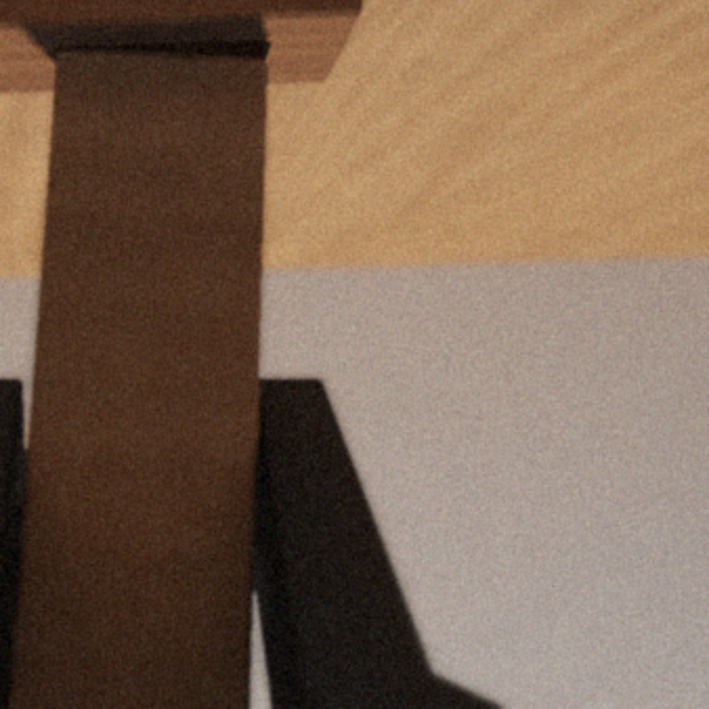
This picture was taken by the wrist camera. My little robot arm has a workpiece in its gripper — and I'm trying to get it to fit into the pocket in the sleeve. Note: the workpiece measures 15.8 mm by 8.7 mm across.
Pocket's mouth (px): (161, 58)
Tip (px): (161, 69)
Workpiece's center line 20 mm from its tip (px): (148, 329)
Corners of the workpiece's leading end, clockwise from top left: (63, 47), (261, 57), (253, 90), (67, 80)
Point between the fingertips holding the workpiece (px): (138, 462)
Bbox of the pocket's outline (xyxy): [50, 39, 273, 76]
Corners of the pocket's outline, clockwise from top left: (50, 47), (273, 39), (262, 69), (57, 76)
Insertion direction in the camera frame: [-0.04, -0.97, 0.23]
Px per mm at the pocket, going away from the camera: 3.1
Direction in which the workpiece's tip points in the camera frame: [0.05, -0.94, 0.32]
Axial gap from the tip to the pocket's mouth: 1 mm
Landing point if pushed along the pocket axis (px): (160, 54)
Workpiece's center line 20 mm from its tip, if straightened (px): (172, 333)
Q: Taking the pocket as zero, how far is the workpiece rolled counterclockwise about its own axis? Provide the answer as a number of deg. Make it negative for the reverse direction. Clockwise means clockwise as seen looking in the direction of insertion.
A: 0
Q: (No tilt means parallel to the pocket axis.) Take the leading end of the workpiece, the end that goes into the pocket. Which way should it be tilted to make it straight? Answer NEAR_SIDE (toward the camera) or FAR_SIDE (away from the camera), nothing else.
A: NEAR_SIDE
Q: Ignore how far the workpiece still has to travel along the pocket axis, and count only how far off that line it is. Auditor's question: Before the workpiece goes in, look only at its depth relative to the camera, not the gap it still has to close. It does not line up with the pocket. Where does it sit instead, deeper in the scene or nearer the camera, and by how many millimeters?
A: Nearer the camera, 1 mm
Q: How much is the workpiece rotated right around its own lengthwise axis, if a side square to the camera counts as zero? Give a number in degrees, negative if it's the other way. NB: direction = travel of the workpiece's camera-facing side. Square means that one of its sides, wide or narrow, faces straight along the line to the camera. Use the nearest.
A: 0
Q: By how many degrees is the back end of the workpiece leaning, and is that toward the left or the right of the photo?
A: 5°, toward the left.
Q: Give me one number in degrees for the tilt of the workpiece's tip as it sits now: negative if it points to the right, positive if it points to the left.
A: -5°
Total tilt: 8°
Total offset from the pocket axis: 1 mm
